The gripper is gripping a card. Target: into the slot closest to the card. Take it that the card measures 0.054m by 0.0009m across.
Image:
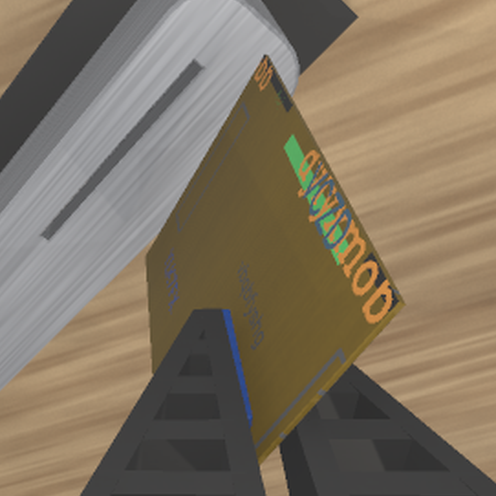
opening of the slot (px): x=115, y=159
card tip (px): x=201, y=165
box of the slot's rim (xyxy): [40, 61, 203, 241]
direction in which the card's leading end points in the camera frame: [0.04, -0.60, 0.80]
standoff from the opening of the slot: 4.3 mm
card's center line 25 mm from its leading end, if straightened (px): x=213, y=220
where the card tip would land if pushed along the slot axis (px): x=199, y=157
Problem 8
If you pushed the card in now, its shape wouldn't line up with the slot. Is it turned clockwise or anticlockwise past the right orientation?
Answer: It's turned anticlockwise past it.
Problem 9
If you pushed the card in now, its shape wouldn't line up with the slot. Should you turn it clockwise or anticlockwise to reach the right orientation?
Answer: Turn it clockwise.
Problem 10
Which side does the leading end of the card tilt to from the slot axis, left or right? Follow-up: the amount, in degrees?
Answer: 0.0°
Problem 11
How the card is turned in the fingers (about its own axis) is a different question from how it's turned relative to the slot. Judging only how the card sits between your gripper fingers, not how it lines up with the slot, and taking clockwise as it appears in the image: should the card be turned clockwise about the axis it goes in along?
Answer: No
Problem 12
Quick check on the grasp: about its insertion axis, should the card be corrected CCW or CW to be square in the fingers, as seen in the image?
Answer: CCW
